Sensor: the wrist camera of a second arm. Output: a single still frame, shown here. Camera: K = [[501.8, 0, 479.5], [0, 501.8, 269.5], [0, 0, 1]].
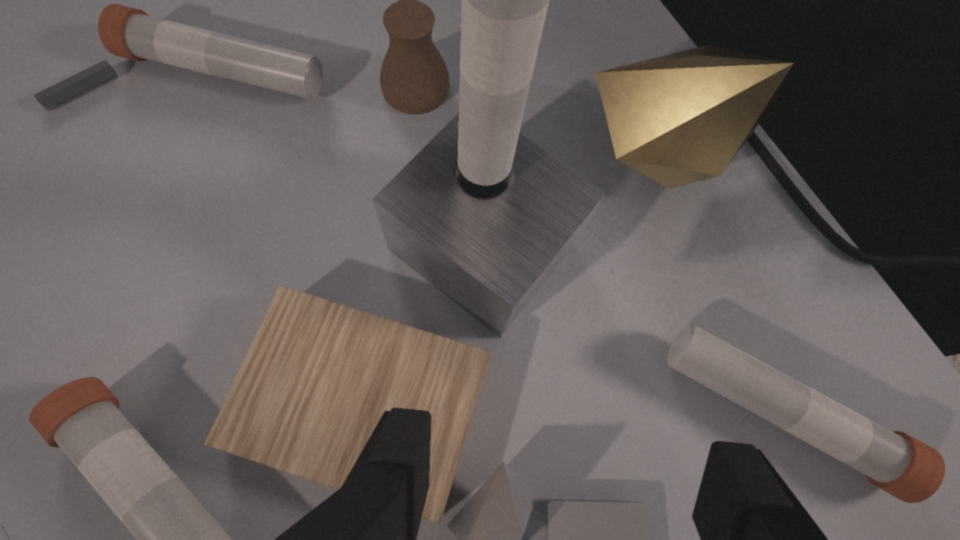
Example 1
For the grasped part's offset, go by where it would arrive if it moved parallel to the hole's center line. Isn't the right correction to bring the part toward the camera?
Yes
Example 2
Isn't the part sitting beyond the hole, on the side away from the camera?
Yes
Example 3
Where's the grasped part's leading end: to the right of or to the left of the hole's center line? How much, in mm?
0.0 mm
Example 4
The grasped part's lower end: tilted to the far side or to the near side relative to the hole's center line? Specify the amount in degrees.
1° to the far side
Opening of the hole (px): (483, 172)
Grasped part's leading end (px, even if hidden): (484, 162)
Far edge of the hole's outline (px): (486, 148)
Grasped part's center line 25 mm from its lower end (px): (489, 126)
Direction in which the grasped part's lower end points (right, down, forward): [-0.06, 0.32, 0.94]
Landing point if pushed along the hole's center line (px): (483, 170)
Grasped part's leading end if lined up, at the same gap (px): (484, 164)
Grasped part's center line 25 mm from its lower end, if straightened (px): (489, 126)
